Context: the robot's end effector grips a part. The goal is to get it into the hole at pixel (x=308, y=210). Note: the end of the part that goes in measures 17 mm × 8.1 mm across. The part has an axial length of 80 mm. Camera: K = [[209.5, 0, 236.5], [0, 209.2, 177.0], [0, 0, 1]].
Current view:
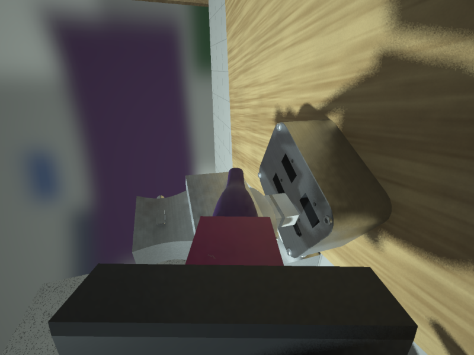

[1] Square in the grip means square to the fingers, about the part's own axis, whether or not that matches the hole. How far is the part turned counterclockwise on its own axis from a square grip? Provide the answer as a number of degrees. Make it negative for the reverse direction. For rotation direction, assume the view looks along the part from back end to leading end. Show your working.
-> Across its leading end, its midline runs from x=283, y=198 to x=297, y=219
Square in the fingers, that would run from x=283, y=202 to x=298, y=215
So it's rolled about 20° clockwise
=> -20

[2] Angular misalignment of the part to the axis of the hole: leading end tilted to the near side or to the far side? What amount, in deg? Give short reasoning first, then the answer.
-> If it were straight, the part would be seen about 62° from end-on
It's seen about 60° from end-on
Its back end leans 62 - 60 = 2° to the near side, so its leading end points to the far side
=> 2 degrees to the far side

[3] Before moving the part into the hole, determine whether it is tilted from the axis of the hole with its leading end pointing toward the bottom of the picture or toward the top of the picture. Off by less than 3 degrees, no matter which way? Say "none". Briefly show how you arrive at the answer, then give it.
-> Leading end at x=290, y=208
50 mm back along its center line: x=202, y=221
If it were straight, that would be at x=202, y=224
The difference has a component of 2.3 px toward the top of the picture
At about 2.02 px/mm, that's 2.3 / 2.02 = 1.1 mm
Its back end leans asin(1.1 / 50) = 1° that way, so its leading end points toward the bottom of the picture
=> none

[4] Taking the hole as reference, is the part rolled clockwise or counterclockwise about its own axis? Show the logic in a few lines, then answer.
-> Across its leading end, its midline runs from x=283, y=198 to x=297, y=219
Matched to the hole, that would run from x=285, y=196 to x=295, y=221
So it's rolled about 15° counterclockwise
=> counterclockwise

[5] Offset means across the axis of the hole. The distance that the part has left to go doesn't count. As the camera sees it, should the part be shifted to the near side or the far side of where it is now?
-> the near side

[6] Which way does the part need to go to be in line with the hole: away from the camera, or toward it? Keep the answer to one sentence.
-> It needs to go toward the camera.

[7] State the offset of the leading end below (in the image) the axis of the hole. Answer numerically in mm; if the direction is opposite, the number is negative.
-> -3.0

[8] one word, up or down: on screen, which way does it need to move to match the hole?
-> down
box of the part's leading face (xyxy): [282, 193, 299, 223]
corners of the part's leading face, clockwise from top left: x=285, y=193, x=299, y=214, x=295, y=223, x=282, y=202
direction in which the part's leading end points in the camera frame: [0.95, -0.09, 0.30]
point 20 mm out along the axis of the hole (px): x=275, y=216
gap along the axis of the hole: 7.2 mm
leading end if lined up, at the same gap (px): x=297, y=212
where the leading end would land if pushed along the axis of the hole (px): x=301, y=206
